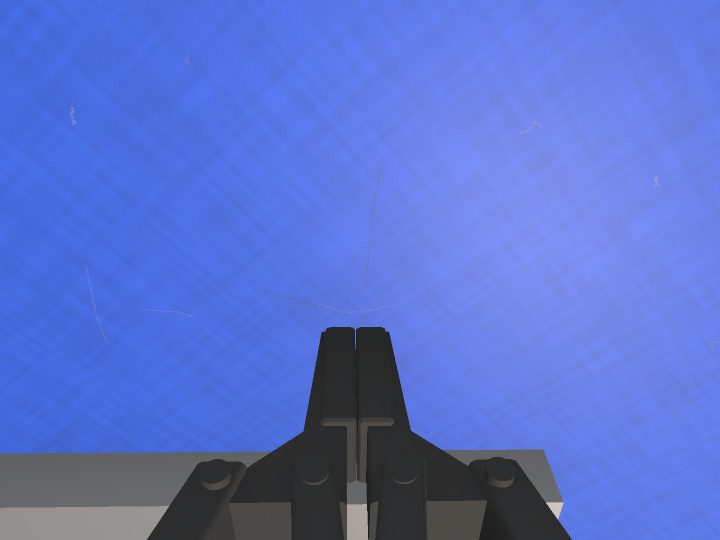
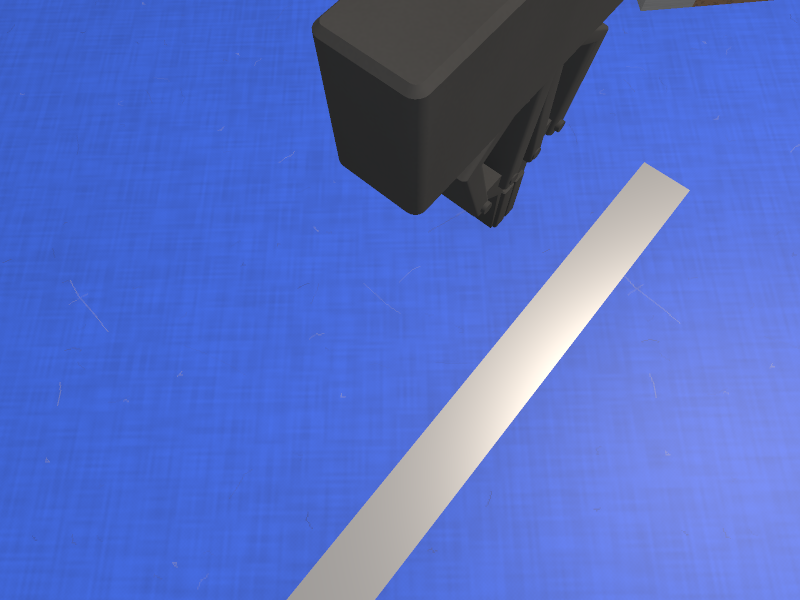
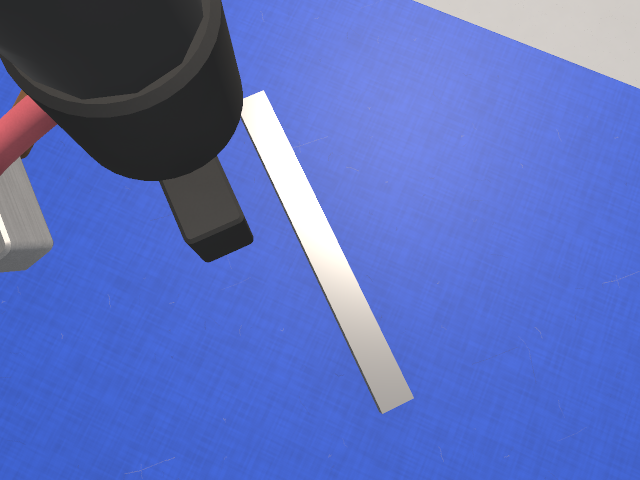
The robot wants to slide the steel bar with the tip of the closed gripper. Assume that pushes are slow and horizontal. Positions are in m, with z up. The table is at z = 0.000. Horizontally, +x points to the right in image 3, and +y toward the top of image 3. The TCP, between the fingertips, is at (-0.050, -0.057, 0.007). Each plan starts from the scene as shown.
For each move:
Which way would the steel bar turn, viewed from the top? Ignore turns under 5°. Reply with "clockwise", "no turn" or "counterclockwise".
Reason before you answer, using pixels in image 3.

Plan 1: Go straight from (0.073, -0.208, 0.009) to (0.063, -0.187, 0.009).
Center of mass: (318, 243)
Path: (407, 438) to (390, 402)
Looking along the push, its line passes 0.002 m left of the center of mass.
That leaves almost no lever to turn it.
Answer: no turn

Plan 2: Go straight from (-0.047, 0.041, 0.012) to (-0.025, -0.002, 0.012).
Center of mass: (318, 243)
Path: (222, 59) to (252, 116)
The line of the push goes through the center of mass.
That leaves almost no lever to turn it.
Answer: no turn
